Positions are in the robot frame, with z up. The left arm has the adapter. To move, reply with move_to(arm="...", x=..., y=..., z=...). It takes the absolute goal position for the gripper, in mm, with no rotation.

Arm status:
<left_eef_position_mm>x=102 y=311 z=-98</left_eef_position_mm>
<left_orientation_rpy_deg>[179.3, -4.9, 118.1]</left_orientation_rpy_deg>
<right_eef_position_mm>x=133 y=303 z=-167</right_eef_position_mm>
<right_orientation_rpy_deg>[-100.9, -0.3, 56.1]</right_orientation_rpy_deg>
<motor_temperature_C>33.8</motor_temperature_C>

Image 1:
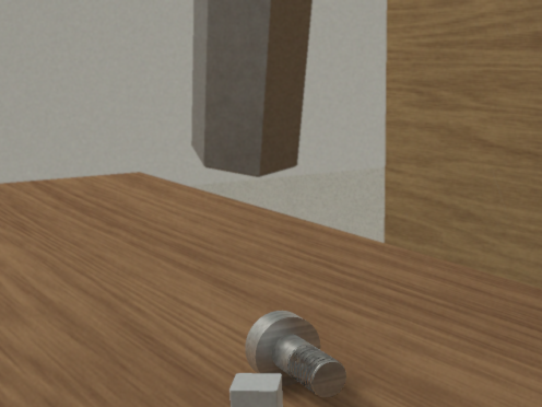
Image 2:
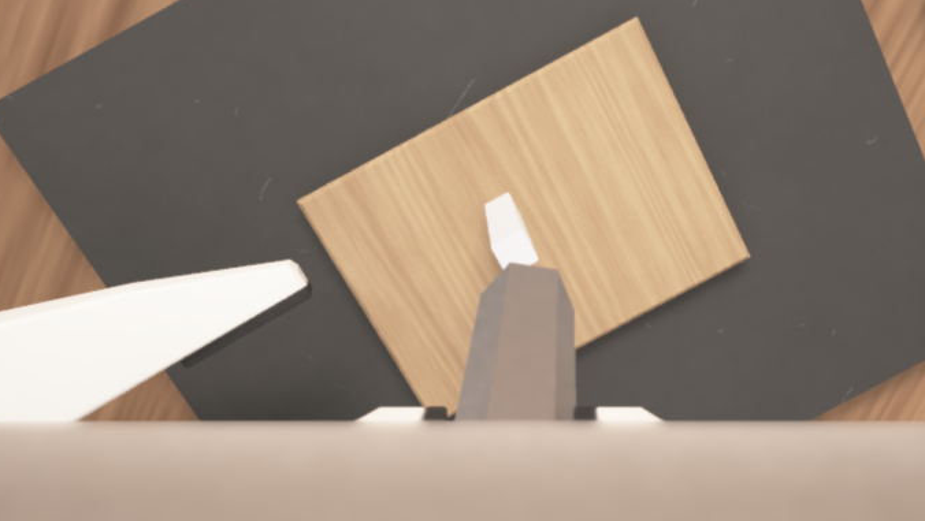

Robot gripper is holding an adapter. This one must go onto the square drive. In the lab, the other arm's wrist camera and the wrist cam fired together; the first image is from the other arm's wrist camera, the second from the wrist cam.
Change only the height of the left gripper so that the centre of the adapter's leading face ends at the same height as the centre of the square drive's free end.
move_to(arm="left", x=102, y=311, z=-128)
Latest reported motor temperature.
33.8 C
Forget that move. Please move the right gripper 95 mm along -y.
move_to(arm="right", x=133, y=208, z=-167)
